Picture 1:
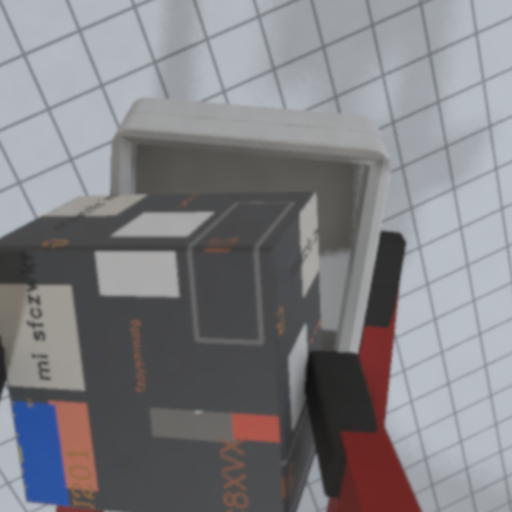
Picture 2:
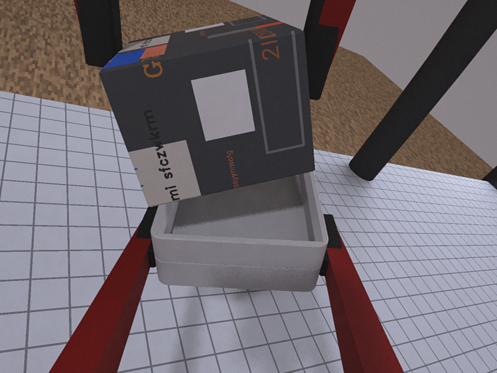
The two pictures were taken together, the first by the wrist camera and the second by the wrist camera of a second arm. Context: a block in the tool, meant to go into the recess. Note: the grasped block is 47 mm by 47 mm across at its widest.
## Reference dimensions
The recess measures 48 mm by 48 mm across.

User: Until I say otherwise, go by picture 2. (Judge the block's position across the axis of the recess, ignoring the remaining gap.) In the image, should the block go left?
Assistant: No
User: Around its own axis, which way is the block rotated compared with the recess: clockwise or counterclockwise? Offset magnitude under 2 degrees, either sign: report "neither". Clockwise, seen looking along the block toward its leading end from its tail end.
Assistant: Counterclockwise
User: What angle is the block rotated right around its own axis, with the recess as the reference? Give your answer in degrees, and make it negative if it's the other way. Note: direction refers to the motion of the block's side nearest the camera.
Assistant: 10
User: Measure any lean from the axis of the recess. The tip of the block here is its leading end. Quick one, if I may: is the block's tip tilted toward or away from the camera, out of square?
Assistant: Toward
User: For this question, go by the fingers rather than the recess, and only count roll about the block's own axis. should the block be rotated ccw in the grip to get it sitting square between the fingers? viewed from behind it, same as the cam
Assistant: no
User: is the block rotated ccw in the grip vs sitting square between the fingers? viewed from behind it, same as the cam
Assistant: yes
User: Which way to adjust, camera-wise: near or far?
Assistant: Far.
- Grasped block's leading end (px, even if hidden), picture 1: (202, 309)
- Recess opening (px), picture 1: (238, 265)
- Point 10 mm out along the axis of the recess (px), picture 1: (236, 286)
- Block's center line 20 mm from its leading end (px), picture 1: (170, 348)
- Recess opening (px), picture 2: (242, 185)
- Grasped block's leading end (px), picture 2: (225, 155)
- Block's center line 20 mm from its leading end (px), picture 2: (212, 96)
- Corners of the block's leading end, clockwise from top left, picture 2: (161, 143), (277, 118), (312, 171), (151, 206)
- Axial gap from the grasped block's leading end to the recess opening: 15 mm
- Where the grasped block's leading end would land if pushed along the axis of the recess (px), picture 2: (224, 190)
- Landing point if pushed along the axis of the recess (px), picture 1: (207, 275)
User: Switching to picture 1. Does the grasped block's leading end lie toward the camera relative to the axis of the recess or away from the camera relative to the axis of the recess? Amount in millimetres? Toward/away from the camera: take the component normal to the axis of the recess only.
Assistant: 3 mm away
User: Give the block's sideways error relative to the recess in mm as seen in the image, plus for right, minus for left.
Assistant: -6 mm
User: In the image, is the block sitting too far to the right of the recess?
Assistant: No
